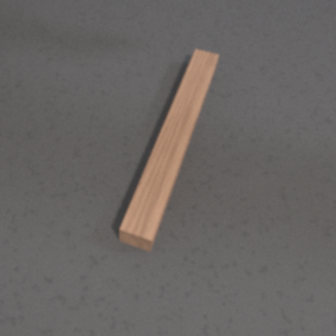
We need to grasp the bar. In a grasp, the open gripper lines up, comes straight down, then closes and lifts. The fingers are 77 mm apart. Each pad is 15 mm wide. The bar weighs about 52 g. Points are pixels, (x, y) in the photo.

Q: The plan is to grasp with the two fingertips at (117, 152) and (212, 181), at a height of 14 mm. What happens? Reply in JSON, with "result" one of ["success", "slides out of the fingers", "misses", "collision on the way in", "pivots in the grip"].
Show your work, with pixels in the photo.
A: Way in: clear.
The fingers overlap it by 4 mm from their tips.
Width at the pads: 23 mm
Once gripped, the pads press on it head-on.
Weight: about 52 g
Center of mass: (176, 133), 40 mm horizontally from the middle of where it's gripped
The pads can hold that.
Answer: {"result": "success"}
